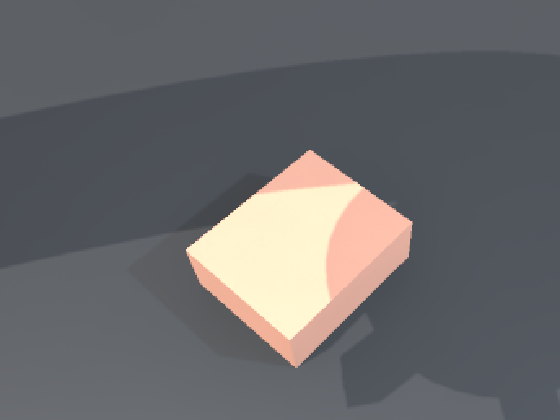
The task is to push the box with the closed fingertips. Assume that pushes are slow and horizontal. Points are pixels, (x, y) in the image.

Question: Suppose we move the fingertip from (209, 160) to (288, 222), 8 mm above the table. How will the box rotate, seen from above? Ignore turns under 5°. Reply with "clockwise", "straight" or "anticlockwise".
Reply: clockwise
